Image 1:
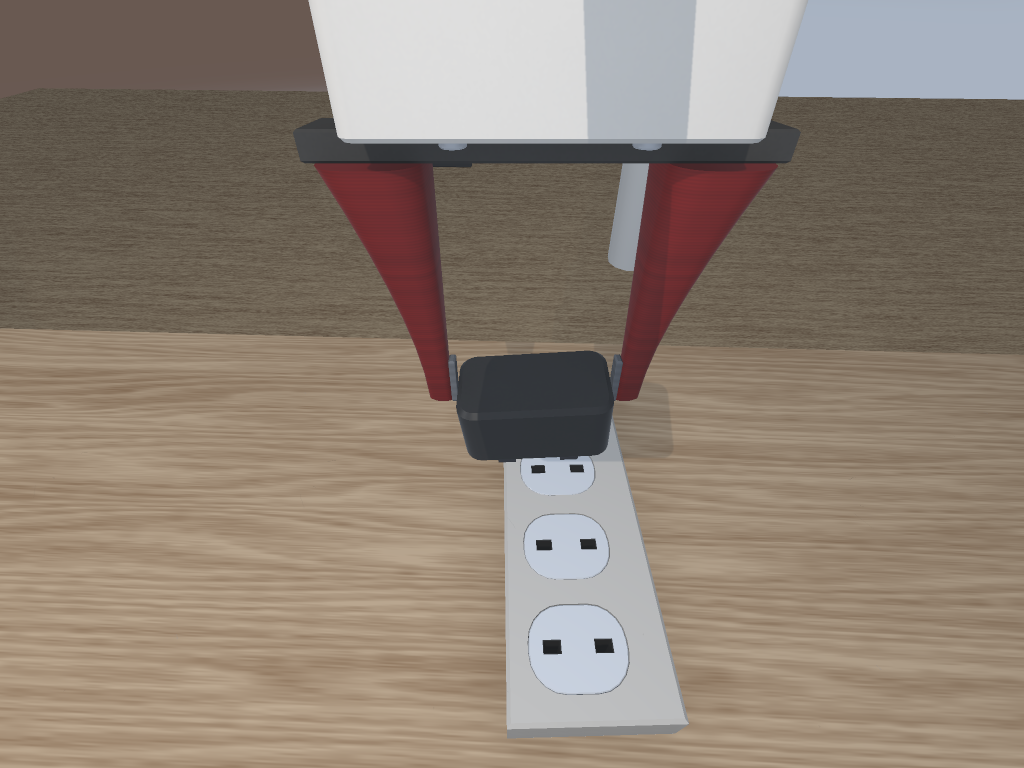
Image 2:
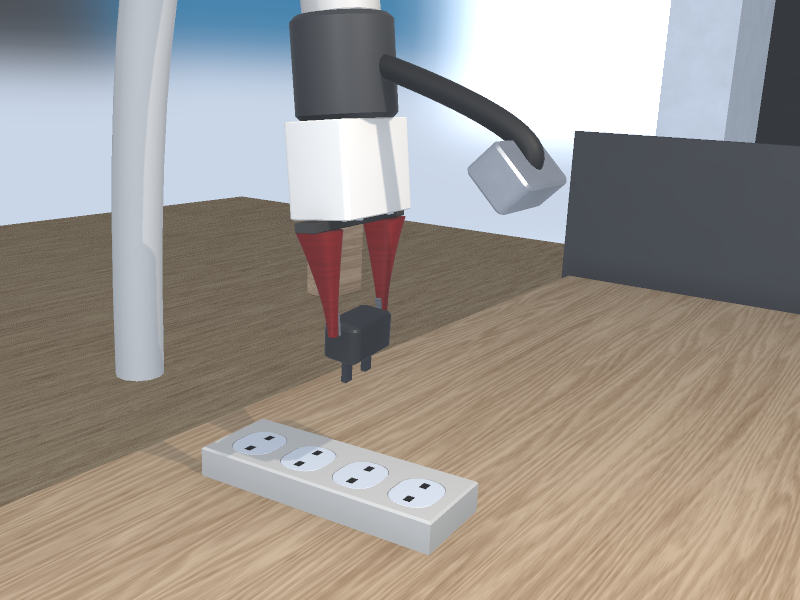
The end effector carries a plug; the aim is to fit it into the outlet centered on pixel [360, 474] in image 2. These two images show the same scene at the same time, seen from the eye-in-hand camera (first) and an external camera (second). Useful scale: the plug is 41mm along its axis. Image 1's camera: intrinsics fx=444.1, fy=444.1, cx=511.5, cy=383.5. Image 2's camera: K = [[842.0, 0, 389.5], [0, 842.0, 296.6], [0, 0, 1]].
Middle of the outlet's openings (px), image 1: (566, 544)
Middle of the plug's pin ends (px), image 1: (537, 456)
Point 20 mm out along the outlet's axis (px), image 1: (570, 524)
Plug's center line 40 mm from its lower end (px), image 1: (533, 383)
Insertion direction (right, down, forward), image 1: [0.00, 0.72, 0.70]
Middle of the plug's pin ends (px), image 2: (356, 375)
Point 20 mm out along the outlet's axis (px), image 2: (361, 448)
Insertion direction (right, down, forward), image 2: [-0.04, 0.97, 0.25]
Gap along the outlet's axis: 79.3 mm
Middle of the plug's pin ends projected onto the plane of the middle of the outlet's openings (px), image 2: (352, 486)
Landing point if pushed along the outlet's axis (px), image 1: (530, 555)
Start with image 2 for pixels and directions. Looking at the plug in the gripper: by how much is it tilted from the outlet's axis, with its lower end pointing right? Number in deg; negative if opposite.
-1
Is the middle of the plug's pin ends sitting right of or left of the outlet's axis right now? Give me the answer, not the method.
Left
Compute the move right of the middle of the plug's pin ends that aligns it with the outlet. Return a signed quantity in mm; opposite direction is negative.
5.2
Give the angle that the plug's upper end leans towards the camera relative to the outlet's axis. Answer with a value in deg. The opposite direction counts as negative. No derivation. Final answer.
6
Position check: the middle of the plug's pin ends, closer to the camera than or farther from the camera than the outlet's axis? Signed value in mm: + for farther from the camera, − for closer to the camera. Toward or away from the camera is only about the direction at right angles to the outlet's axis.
-17.8
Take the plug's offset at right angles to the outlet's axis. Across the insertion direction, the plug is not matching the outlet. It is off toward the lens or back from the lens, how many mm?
Toward the lens, 17.8 mm.
